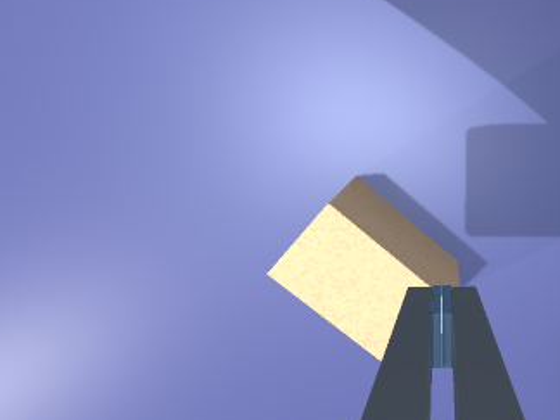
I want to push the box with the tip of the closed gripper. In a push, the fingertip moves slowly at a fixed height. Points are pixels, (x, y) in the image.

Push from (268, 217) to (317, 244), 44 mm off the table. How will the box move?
It slides along with almost no turn.
